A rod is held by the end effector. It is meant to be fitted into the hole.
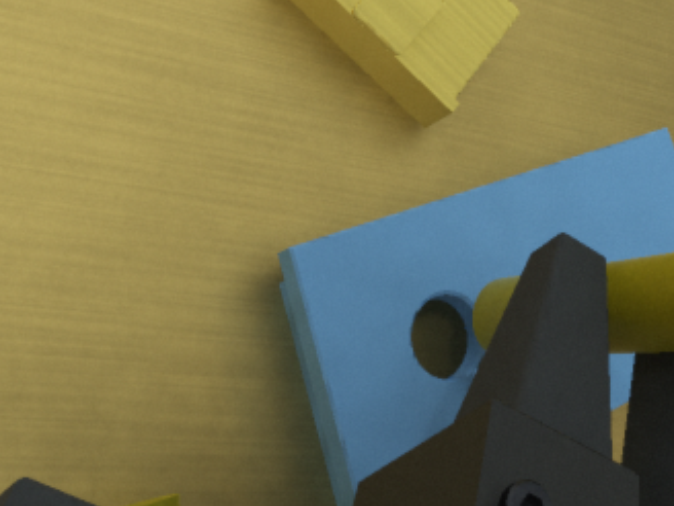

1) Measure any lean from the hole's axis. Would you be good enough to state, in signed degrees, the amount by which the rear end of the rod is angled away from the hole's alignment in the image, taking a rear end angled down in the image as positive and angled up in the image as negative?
+5°
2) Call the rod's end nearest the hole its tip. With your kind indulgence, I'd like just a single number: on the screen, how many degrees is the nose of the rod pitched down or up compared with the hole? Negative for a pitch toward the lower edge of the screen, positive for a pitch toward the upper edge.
+5°
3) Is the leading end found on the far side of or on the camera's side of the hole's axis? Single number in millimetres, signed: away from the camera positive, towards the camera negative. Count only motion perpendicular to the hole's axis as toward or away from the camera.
4.7
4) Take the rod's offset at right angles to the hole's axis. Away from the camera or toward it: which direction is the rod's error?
Away from the camera.
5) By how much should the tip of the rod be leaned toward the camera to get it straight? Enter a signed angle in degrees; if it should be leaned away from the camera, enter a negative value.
2°
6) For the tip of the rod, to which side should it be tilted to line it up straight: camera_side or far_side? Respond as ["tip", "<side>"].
["tip", "camera_side"]
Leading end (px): (505, 317)
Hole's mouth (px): (448, 335)
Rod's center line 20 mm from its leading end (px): (591, 309)
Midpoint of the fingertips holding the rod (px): (623, 285)
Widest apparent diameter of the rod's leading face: 80 px
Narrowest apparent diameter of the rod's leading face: 64 px
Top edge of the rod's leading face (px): (498, 278)
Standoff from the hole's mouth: 7.5 mm
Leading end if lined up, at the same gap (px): (476, 327)
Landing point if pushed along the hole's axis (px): (477, 325)
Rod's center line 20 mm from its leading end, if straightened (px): (591, 293)
